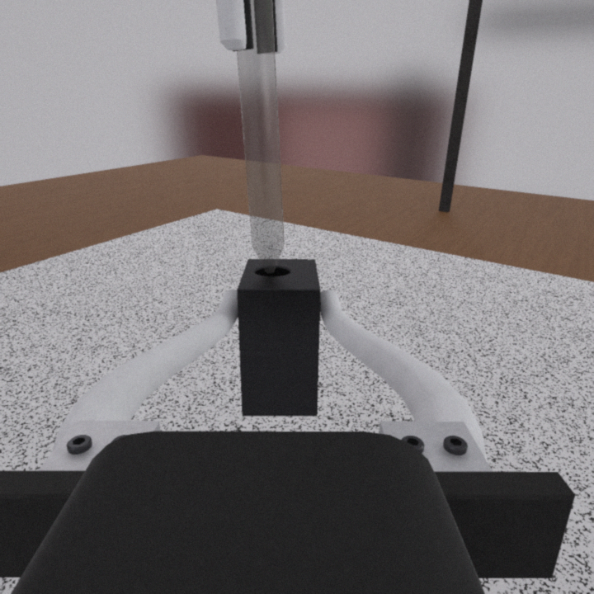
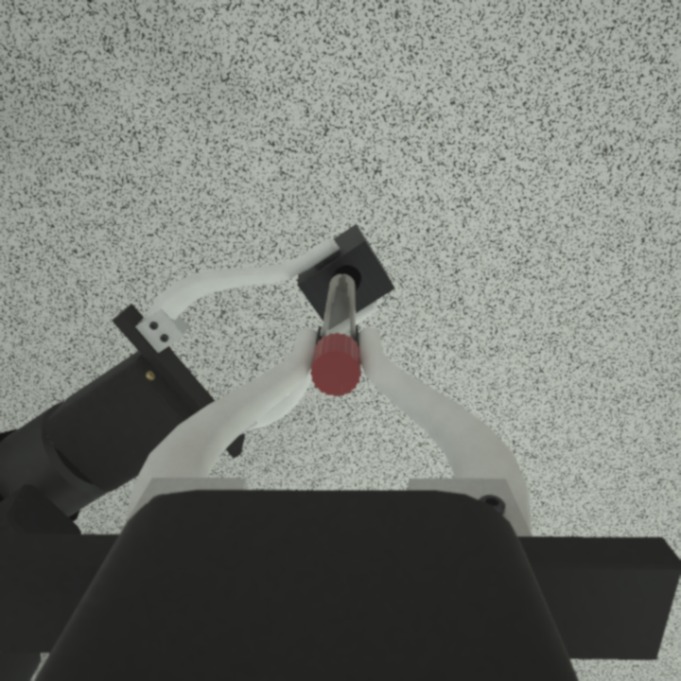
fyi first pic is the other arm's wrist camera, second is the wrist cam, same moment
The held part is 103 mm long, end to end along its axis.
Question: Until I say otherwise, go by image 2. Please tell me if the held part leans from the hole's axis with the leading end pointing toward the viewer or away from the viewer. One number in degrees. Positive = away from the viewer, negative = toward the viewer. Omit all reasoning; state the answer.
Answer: 1

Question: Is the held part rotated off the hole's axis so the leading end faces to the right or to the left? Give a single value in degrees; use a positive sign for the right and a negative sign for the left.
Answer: 4

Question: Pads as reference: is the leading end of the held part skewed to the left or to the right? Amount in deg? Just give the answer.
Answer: 0°
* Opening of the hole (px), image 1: (272,270)
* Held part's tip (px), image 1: (270,271)
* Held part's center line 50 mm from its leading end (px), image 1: (260,128)
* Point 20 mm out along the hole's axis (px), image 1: (271,217)
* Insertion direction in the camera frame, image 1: [0.00, 0.94, 0.33]
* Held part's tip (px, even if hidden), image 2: (342,280)
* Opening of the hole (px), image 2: (346,279)
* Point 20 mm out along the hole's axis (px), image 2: (349,291)
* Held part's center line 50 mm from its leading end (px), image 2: (340,314)
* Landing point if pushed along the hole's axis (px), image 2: (342,280)
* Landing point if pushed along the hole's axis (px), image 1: (270,272)
